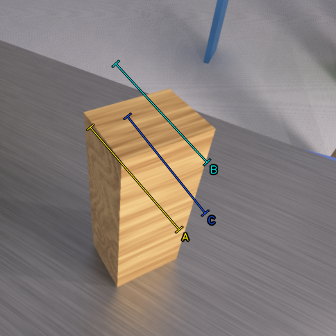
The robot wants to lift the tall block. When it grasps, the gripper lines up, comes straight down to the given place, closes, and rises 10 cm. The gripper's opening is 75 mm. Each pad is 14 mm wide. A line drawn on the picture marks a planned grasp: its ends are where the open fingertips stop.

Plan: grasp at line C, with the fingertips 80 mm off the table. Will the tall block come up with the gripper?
Yes.
